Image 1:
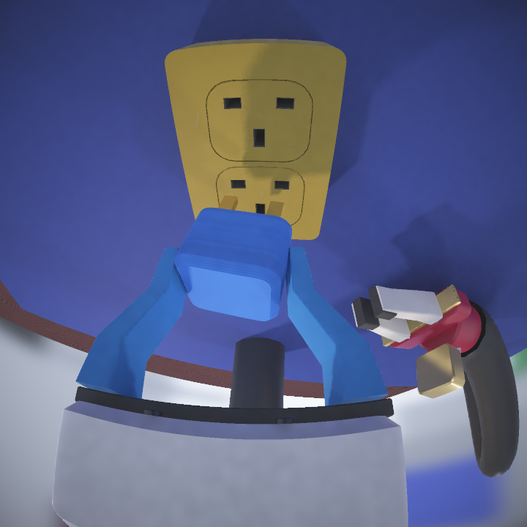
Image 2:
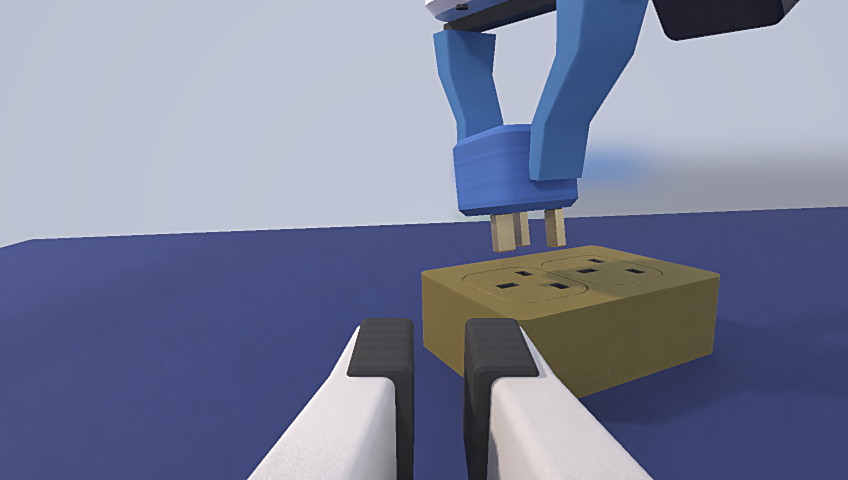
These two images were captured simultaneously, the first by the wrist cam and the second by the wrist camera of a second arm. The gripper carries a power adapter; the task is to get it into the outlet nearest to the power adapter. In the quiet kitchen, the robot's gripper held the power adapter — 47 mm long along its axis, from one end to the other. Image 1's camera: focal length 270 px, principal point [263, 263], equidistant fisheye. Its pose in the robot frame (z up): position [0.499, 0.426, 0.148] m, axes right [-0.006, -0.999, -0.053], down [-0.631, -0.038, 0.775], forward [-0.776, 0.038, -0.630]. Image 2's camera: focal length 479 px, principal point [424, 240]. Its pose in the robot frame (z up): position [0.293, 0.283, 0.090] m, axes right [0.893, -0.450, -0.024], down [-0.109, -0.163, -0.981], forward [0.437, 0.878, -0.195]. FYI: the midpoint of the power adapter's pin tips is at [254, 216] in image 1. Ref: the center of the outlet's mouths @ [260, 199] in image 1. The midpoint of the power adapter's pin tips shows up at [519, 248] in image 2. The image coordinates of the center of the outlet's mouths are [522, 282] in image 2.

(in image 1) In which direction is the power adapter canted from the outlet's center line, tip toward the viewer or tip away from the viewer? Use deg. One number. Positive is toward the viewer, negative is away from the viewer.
1
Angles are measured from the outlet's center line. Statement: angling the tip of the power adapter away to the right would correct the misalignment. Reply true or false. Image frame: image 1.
false
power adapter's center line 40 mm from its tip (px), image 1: [230, 282]
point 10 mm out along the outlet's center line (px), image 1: [259, 211]
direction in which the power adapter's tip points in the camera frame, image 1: [0.21, -0.76, 0.61]
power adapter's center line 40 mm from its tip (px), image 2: [511, 149]
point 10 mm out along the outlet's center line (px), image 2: [523, 258]
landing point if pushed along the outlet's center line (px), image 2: [519, 281]
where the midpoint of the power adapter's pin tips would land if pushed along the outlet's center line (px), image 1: [256, 199]
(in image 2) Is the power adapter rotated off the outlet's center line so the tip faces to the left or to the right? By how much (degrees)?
right, 6°
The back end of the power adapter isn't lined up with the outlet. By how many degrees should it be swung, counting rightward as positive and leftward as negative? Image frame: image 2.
+6°
